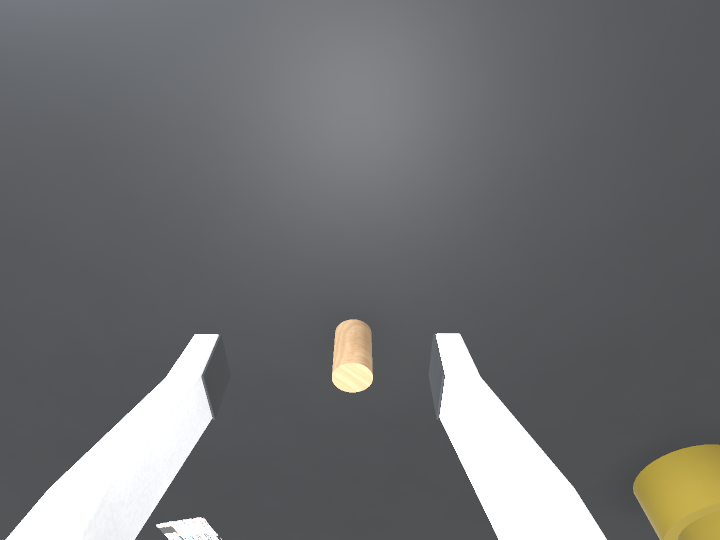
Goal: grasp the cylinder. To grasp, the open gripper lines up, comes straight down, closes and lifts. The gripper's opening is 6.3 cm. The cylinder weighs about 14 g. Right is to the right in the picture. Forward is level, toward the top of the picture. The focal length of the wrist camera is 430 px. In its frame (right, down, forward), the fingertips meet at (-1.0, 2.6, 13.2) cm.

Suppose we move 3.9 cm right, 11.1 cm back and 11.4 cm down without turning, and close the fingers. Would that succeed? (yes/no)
no
